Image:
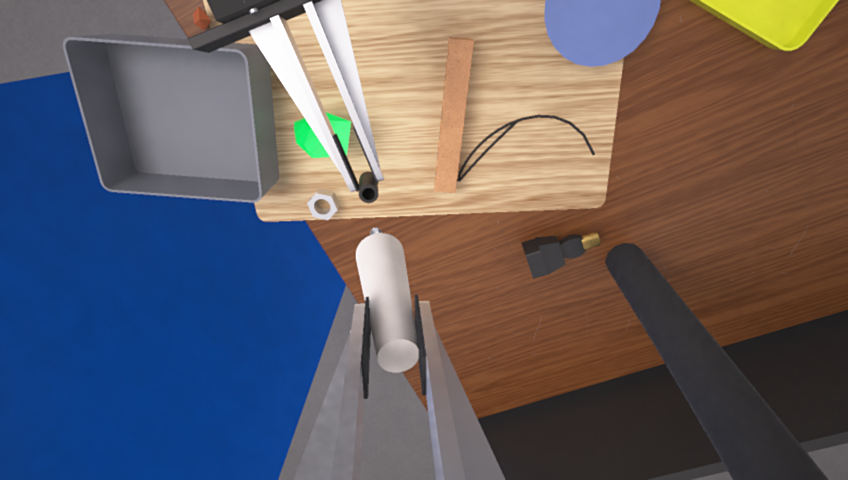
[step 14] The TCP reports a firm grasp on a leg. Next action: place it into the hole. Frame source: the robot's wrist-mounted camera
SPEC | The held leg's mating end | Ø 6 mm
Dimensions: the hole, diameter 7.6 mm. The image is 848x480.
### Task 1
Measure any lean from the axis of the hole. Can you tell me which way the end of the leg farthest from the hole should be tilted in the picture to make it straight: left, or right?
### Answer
Left
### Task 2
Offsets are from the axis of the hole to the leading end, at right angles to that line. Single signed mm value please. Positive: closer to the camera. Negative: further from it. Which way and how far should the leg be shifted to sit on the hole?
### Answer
5.0
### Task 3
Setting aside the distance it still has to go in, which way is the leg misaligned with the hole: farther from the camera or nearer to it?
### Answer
Farther
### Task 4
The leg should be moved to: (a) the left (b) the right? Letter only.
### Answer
a
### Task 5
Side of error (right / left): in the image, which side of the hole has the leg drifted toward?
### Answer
Right
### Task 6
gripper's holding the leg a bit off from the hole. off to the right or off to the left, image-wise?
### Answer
to the right
